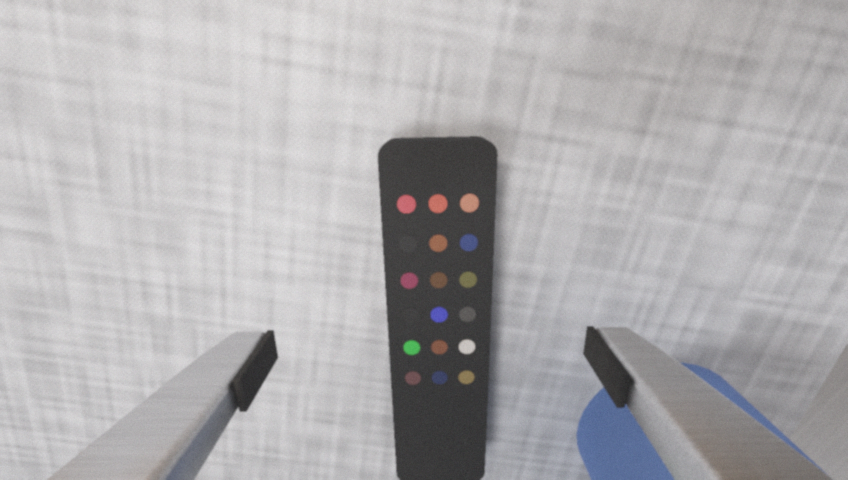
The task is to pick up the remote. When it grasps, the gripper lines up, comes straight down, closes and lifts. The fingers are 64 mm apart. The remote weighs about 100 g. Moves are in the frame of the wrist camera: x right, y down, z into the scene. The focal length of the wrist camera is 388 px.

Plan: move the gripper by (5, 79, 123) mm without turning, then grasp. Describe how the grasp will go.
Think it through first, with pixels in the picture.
Open fingertips: (375, 431) and (497, 430)
Their height above the table: 3 mm
Way in: clear.
The fingers overlap it by 15 mm from their tips.
Width at the pads: 43 mm
Once gripped, the pads press on it head-on.
Weight: about 100 g
Center of mass: (438, 327), 66 mm horizontally from the middle of where it's gripped
The pads can hold that.
Answer: It's held firmly, and lifts cleanly.

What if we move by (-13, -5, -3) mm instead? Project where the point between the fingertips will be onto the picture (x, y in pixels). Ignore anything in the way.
(364, 320)

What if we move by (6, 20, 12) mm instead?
(455, 412)

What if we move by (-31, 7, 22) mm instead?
(310, 347)

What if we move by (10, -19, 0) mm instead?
(477, 251)
